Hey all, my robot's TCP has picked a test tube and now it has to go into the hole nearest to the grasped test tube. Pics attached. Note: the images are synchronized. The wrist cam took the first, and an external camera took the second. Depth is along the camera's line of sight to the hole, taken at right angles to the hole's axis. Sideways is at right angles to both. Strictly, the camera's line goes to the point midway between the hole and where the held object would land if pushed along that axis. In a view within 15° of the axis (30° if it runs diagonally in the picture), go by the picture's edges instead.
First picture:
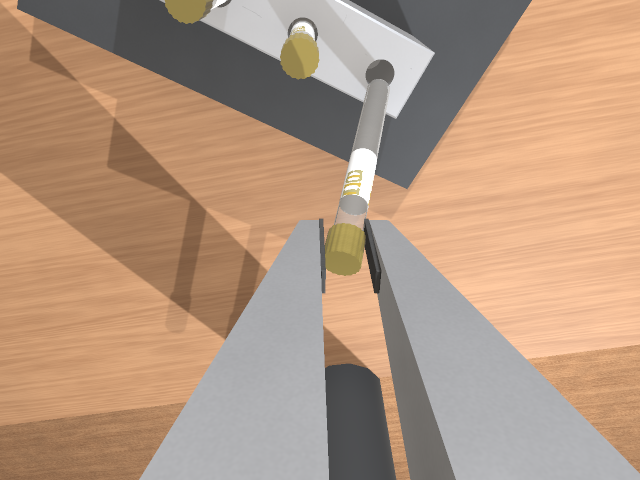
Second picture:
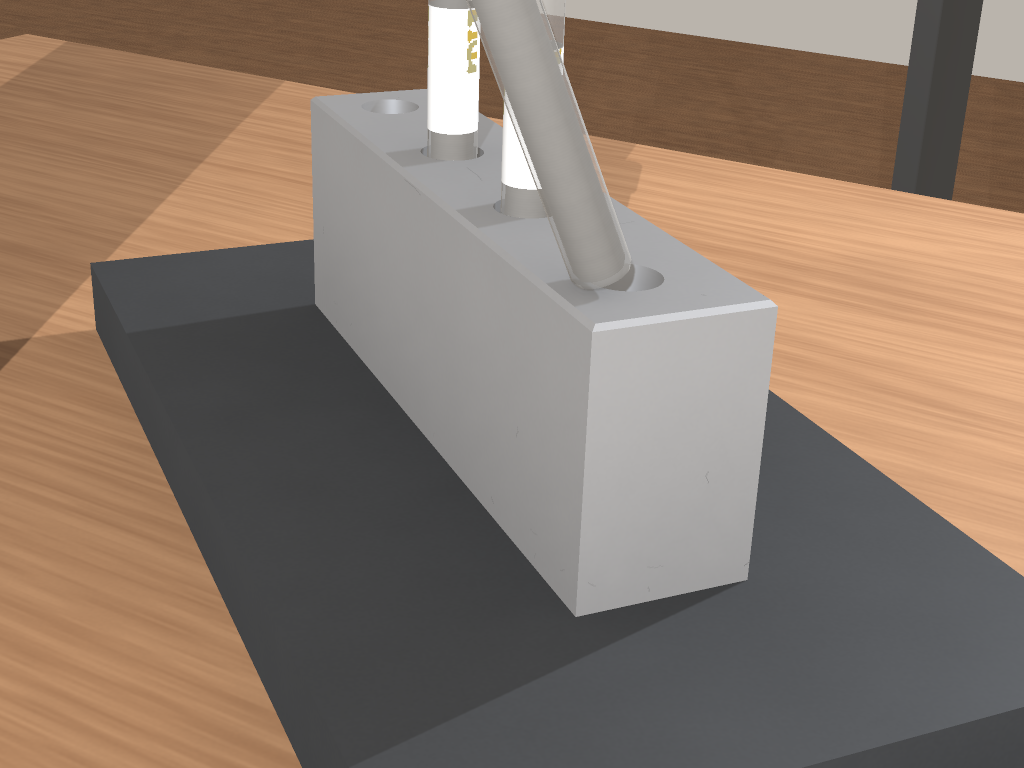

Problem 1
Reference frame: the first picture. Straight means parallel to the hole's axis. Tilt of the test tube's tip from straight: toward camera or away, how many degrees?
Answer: Toward, 9°
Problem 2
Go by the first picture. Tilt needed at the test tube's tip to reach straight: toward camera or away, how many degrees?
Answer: Away, 9°
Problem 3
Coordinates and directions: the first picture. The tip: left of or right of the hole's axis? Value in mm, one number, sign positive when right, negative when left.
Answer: -3.0
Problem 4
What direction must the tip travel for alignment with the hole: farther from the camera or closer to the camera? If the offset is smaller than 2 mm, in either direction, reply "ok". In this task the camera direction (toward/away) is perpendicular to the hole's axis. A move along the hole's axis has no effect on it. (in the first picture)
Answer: Closer
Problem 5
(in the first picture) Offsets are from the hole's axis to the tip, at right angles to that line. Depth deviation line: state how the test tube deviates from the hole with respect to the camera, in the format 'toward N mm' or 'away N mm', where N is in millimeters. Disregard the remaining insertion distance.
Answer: away 4.1 mm
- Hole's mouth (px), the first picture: (379, 74)
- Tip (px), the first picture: (378, 88)
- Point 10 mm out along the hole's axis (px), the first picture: (383, 80)
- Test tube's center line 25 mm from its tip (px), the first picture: (371, 123)
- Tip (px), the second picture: (602, 273)
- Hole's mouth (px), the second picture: (624, 277)
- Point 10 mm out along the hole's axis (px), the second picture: (628, 213)
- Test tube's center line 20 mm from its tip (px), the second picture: (559, 154)
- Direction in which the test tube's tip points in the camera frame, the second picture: [0.33, 0.81, 0.48]
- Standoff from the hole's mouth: 1.8 mm
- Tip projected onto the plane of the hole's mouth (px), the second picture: (601, 284)
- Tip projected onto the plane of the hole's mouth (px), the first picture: (378, 87)
